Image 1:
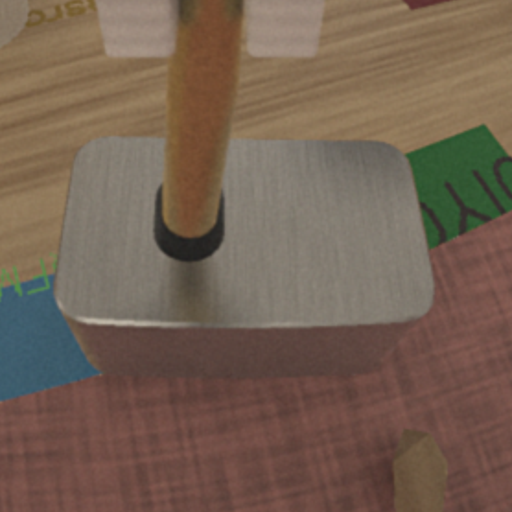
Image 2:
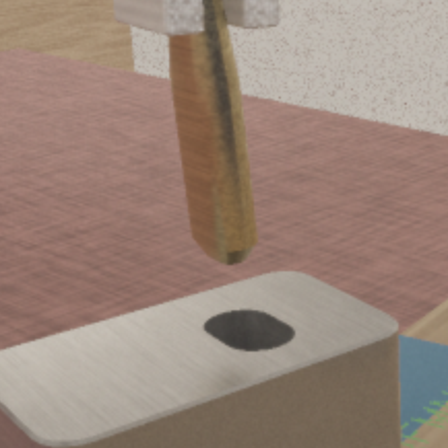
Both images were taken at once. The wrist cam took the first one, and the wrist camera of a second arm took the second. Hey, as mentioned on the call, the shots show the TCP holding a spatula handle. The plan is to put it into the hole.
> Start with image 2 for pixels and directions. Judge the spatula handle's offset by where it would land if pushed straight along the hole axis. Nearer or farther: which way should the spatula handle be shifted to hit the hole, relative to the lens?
Nearer
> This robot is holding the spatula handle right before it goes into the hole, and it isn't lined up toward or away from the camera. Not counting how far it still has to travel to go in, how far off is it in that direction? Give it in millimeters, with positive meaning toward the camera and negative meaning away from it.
-5.7 mm
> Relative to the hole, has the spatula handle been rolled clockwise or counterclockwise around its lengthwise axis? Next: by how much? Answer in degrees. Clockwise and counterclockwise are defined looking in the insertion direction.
Counterclockwise, 2°
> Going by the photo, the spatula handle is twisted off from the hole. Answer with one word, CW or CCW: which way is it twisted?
CCW
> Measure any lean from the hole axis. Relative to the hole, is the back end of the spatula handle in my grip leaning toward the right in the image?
No
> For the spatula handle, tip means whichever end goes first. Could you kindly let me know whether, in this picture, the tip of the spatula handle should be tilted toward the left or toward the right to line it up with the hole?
The tip should be tilted toward the left.
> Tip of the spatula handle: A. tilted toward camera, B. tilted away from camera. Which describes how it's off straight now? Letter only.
B
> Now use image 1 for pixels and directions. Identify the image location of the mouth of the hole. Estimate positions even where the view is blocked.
(189, 214)
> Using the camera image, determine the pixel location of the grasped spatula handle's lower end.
(188, 207)
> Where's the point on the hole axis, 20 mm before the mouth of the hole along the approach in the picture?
(188, 156)
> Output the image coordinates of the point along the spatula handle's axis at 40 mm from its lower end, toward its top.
(205, 40)
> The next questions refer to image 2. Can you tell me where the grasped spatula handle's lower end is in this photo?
(226, 256)
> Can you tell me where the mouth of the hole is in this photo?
(249, 329)
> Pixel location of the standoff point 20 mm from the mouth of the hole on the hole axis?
(242, 234)
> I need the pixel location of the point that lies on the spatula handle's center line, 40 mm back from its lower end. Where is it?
(201, 58)
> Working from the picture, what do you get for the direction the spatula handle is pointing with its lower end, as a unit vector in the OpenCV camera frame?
[0.04, 0.93, 0.37]
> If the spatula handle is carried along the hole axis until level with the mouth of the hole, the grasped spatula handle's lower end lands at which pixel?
(231, 319)
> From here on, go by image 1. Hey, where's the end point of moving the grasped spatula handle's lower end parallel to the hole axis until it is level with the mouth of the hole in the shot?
(188, 243)
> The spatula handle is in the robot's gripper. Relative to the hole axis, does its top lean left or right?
Right
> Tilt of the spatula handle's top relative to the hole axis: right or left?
Right
